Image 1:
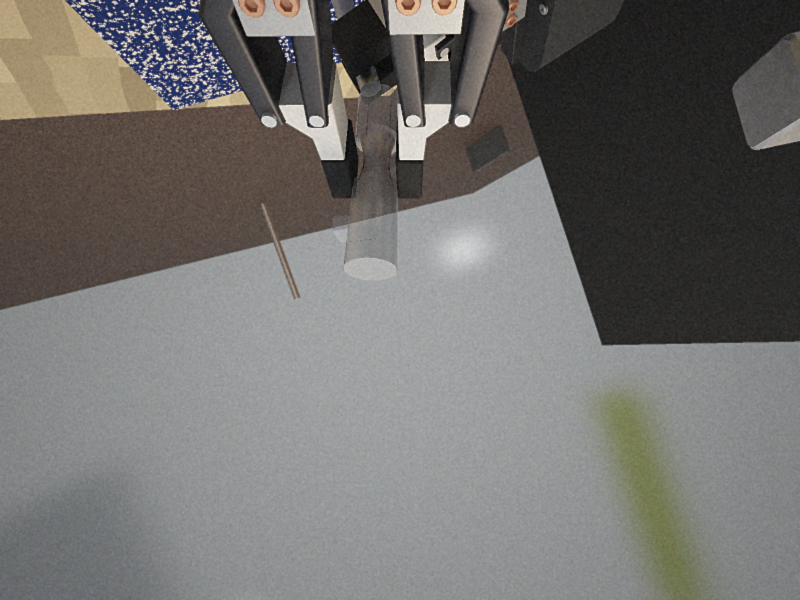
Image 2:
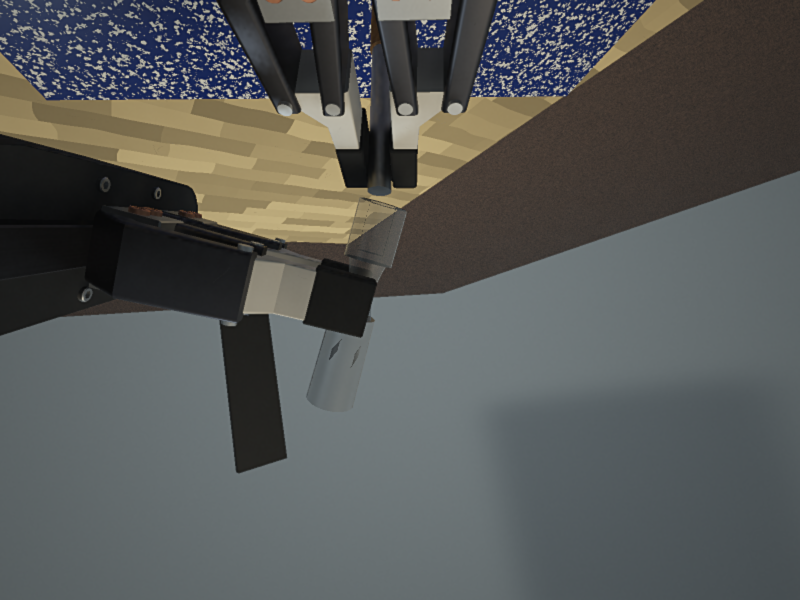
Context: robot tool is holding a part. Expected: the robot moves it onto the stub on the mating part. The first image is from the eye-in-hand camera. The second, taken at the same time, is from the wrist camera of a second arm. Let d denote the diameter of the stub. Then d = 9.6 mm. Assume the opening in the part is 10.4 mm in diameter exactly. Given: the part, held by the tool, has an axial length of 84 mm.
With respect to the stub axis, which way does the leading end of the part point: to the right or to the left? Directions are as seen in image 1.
right
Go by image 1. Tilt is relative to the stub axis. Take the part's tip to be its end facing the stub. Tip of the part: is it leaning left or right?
Right.
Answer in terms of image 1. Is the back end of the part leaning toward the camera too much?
Yes
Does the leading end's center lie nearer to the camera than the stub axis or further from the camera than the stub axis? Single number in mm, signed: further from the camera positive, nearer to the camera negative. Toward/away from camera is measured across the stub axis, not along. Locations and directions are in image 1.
1.8
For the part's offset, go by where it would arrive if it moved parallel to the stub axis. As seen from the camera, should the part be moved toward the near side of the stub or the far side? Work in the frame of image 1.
near
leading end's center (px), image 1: (380, 101)
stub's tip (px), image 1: (371, 89)
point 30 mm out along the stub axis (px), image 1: (390, 148)
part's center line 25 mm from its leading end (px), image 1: (377, 145)
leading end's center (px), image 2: (383, 204)
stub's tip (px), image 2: (379, 191)
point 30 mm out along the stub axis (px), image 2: (377, 265)
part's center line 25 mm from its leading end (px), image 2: (366, 266)
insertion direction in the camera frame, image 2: [0.02, -0.99, 0.14]
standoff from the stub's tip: 6.2 mm
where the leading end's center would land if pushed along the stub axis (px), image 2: (383, 189)
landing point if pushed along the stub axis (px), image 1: (376, 89)
